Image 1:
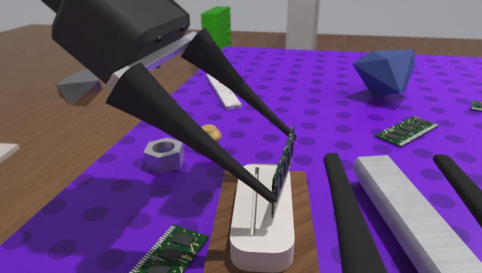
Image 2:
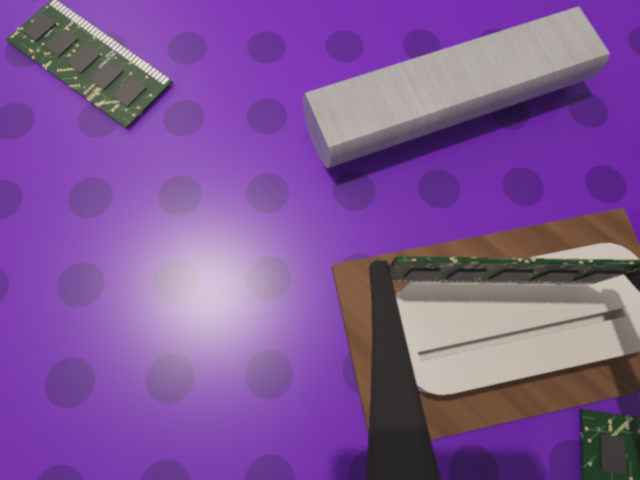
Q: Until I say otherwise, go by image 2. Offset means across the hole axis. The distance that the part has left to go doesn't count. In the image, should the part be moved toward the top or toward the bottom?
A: Bottom

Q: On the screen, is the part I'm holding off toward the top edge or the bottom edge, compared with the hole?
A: top

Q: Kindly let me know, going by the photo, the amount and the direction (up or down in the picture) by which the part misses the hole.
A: Up, 21 mm

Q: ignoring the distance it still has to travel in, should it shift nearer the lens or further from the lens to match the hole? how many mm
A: further from the lens, 7 mm

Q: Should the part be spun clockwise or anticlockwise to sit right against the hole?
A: anticlockwise

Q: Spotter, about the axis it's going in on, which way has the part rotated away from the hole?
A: Clockwise
